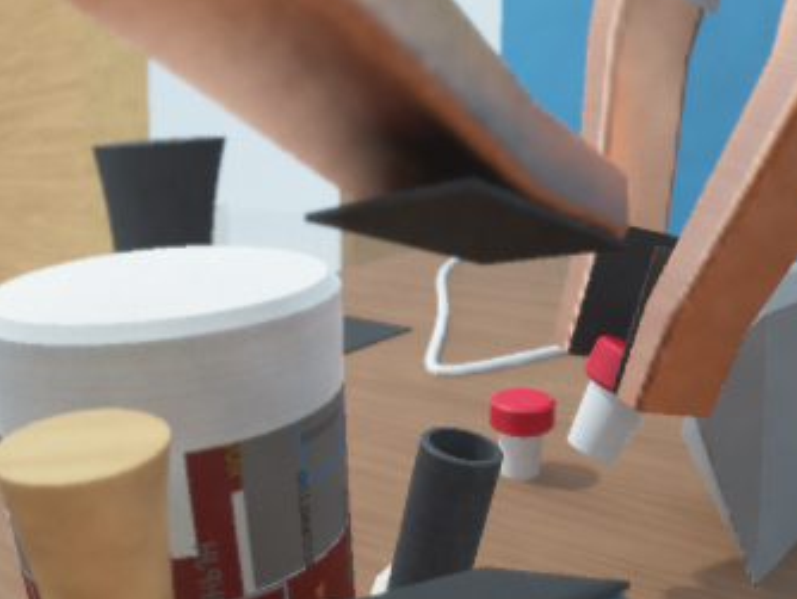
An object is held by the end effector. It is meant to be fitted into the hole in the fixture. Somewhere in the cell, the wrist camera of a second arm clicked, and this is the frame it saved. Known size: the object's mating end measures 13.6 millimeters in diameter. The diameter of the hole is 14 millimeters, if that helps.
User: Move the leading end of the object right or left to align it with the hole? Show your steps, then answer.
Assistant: Tip at (591, 450), hole at (462, 444)
Gap along the axis ≈ 1.3 mm
Pushed straight in, it lands at (589, 455)
Its miss has a component of 125.0 px right
Scale that way ≈ 4.76 px/mm
Offset = 125.0 / 4.76 = 26.3 mm
So: Left

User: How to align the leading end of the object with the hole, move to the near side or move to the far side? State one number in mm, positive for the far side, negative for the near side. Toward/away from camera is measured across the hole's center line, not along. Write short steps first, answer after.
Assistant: Tip at (591, 450), hole at (462, 444)
Gap along the axis ≈ 1.3 mm
Pushed straight in, it lands at (589, 455)
Its miss has a component of 24.8 px to the far side
Scale that way ≈ 1.85 px/mm
Offset = 24.8 / 1.85 = 13.4 mm
So: -13.4

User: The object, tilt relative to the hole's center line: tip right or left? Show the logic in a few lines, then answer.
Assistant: Tip at (591, 450)
10 mm back along its center line: (612, 409)
If it were straight, that would be at (604, 408)
The difference has a component of 8.3 px right
At about 4.66 px/mm, that's 8.3 / 4.66 = 1.8 mm
Its back end leans asin(1.8 / 10) = 10° that way, so its tip points left
So: Left

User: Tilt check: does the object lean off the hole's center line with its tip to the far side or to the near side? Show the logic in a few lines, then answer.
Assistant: Tip at (591, 450)
10 mm back along its center line: (612, 409)
If it were straight, that would be at (604, 408)
The difference has a component of 1.7 px to the far side
At about 1.54 px/mm, that's 1.7 / 1.54 = 1.1 mm
Its back end leans asin(1.1 / 10) = 6° that way, so its tip points to the near side
So: Near side
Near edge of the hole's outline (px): (456, 457)
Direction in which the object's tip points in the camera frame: [-0.43, 0.87, 0.24]
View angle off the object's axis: 76°
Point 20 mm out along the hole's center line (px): (486, 353)
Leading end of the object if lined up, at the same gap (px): (464, 438)
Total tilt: 12°
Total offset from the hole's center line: 29.5 mm
